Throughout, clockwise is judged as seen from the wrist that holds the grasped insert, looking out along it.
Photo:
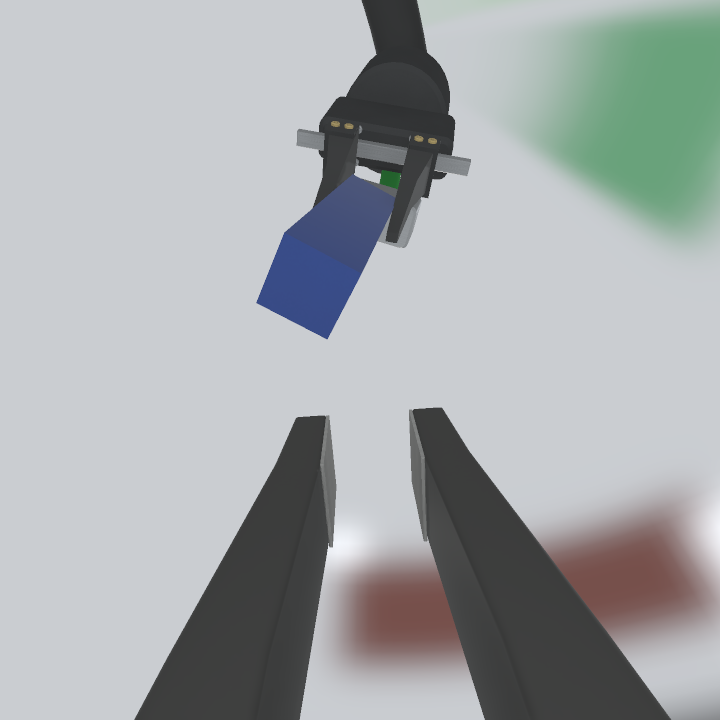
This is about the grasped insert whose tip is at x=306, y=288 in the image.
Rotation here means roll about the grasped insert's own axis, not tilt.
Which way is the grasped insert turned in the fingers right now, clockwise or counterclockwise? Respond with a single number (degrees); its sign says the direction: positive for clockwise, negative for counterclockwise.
-18
